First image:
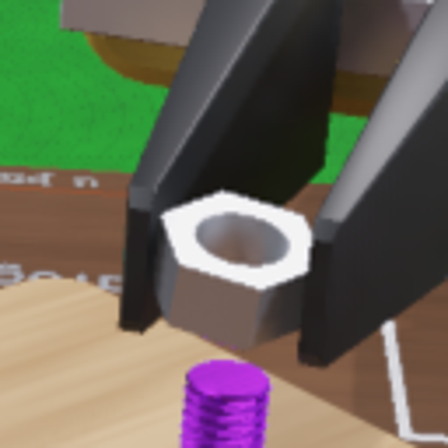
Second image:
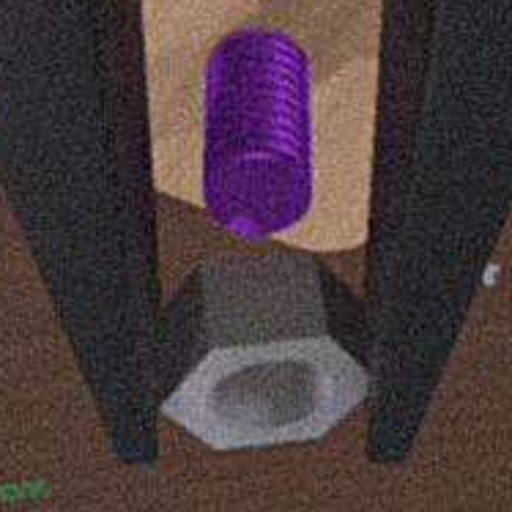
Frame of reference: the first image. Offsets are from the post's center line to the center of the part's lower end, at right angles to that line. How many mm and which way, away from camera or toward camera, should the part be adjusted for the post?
2.8 mm away from the camera.
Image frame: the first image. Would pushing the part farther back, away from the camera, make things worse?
No
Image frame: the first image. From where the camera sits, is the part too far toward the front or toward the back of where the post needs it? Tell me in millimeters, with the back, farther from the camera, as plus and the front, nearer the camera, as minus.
-2.8 mm
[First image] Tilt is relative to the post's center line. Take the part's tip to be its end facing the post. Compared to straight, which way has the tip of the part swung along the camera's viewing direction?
Away from the camera
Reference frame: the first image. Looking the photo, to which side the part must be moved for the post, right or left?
Right
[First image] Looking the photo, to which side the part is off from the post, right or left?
Left
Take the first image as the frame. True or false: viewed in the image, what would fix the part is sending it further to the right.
True
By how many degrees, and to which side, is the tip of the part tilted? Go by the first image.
6° to the left
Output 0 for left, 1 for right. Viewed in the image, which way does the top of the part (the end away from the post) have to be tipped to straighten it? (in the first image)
0
